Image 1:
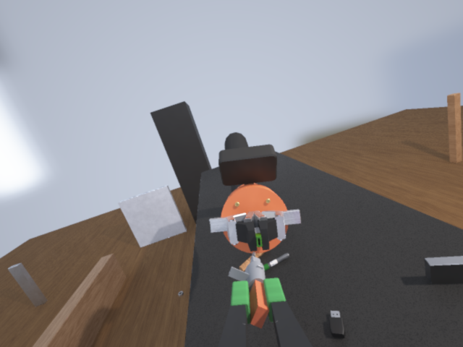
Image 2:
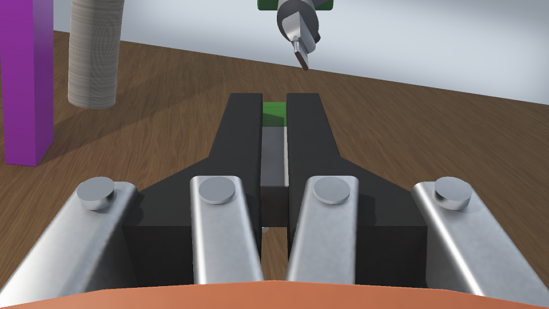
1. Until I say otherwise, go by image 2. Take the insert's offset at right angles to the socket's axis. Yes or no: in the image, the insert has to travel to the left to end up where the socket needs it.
Yes

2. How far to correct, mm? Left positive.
6.4 mm
